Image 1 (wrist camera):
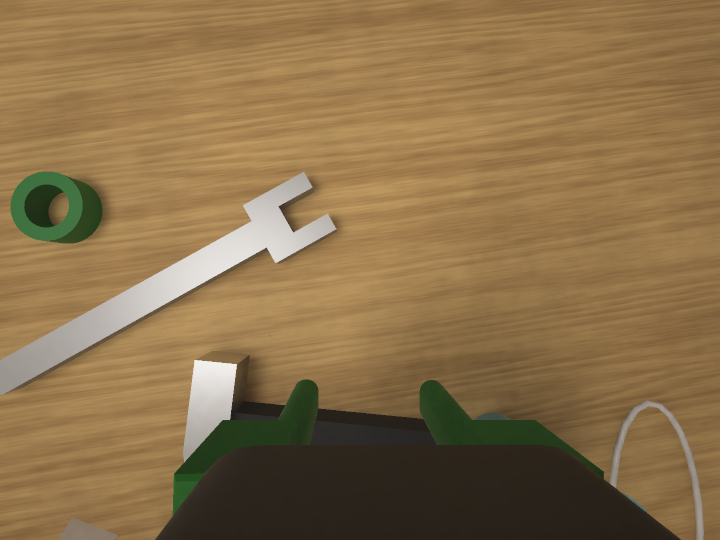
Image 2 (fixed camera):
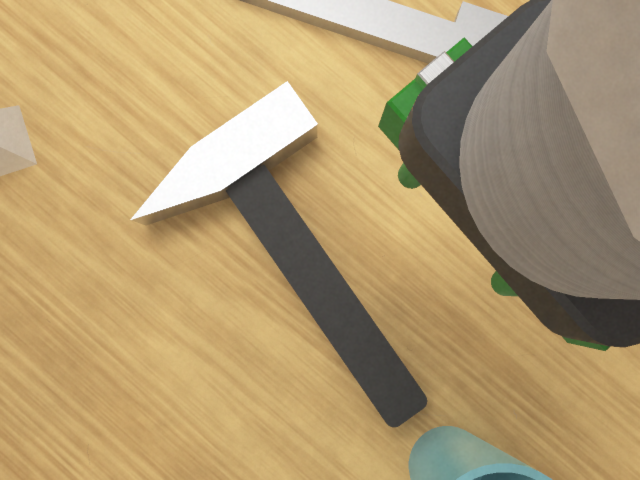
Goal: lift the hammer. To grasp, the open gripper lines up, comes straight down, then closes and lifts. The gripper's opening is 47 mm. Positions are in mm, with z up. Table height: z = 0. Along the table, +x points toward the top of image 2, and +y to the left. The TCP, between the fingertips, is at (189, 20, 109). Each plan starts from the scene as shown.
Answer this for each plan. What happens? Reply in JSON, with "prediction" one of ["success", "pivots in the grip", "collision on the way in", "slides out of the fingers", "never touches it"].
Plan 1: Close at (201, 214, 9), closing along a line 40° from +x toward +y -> {"prediction": "never touches it"}
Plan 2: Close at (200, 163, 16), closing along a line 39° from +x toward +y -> {"prediction": "pivots in the grip"}
